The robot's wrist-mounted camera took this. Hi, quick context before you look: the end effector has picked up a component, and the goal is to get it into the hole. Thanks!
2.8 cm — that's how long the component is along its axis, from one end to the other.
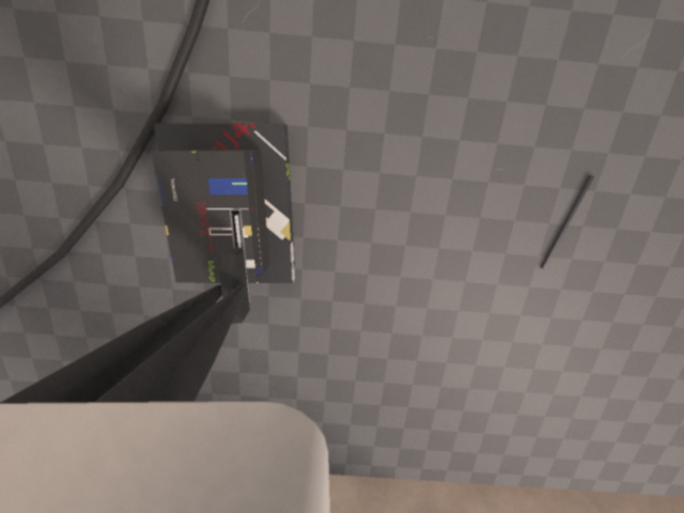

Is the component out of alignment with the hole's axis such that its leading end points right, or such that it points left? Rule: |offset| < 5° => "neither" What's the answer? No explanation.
neither
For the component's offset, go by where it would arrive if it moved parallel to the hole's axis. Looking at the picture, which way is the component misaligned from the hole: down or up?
Down
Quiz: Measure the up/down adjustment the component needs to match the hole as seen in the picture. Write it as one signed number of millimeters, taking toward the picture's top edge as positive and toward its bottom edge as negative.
+21.9 mm
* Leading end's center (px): (243, 275)
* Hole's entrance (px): (238, 238)
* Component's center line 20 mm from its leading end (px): (232, 288)
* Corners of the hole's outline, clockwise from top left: (230, 209), (239, 209), (245, 265), (237, 265)
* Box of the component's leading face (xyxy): [236, 248, 250, 301]
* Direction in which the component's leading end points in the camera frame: [-0.02, -0.28, 0.96]
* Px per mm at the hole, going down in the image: 1.7
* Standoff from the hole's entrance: 2.0 mm
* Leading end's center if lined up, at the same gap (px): (237, 239)
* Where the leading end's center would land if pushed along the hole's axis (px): (244, 274)
